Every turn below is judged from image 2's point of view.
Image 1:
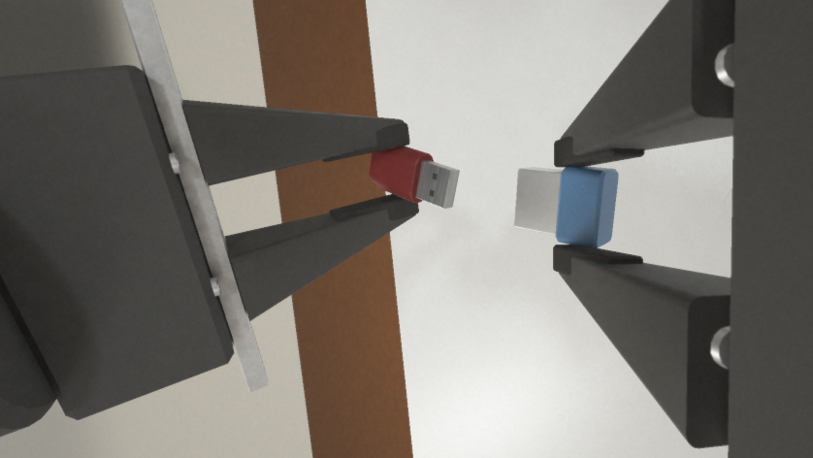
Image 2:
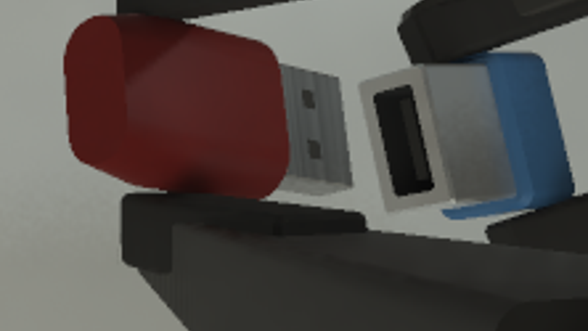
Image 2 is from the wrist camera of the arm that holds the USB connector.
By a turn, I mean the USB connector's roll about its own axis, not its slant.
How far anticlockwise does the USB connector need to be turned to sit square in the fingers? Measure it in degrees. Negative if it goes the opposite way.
-14
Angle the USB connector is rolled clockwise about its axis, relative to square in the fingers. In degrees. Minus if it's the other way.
-14
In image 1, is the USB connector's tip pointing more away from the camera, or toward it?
toward
